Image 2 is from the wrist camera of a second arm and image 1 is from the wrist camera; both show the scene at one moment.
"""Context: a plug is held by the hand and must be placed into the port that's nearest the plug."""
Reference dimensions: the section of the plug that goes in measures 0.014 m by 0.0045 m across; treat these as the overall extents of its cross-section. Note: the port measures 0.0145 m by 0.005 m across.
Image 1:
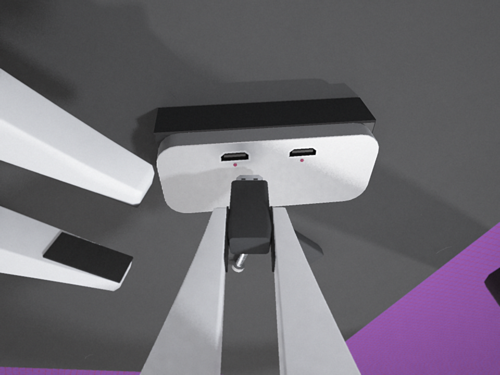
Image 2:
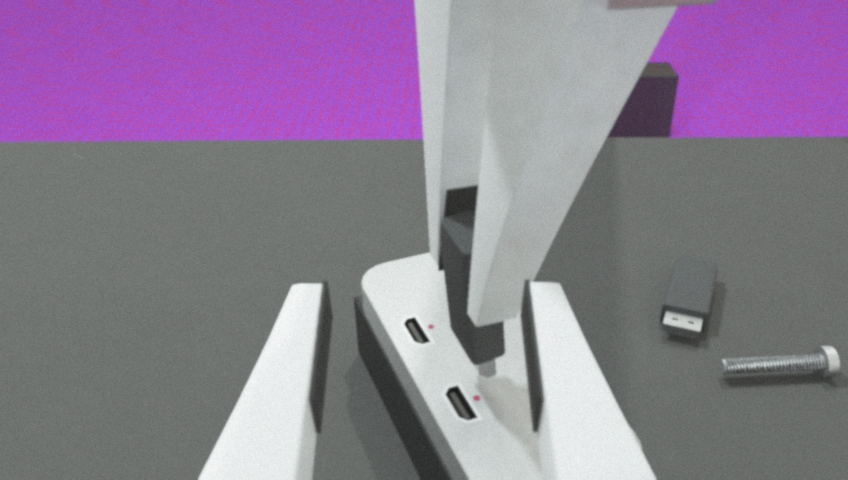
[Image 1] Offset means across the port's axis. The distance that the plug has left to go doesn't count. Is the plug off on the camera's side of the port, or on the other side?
the other side

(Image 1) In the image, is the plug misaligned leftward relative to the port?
No

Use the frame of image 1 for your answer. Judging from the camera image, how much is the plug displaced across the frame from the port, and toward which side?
6.0 mm toward the right

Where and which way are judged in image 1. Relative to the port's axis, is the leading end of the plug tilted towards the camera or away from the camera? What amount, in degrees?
7.9 degrees away

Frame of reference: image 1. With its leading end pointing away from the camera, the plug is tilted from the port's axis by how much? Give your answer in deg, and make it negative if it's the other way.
7.9

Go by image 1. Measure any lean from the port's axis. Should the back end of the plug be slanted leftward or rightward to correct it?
It should be slanted rightward.

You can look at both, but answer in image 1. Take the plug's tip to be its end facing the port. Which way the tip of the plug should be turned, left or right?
It should be turned to the left.
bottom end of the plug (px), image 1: (249,178)
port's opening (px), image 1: (234,156)
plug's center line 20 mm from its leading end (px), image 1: (249,201)
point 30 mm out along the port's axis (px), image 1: (239,196)
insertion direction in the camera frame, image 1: [-0.11, -0.67, 0.73]
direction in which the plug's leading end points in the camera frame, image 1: [0.00, -0.58, 0.82]
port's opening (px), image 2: (459,403)
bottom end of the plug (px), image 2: (479,361)
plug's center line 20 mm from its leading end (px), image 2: (475,313)
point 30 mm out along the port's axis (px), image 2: (459,320)
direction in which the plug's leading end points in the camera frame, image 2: [0.10, 0.76, 0.64]
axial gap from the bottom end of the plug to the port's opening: 7.3 mm
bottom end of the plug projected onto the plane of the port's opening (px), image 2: (478,380)
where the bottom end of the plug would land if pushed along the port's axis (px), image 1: (248,169)

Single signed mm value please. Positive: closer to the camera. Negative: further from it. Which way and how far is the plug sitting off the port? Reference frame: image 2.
-10.1

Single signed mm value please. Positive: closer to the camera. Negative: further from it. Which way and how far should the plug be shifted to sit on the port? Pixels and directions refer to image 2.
10.1

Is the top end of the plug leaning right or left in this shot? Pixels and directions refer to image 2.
Left.
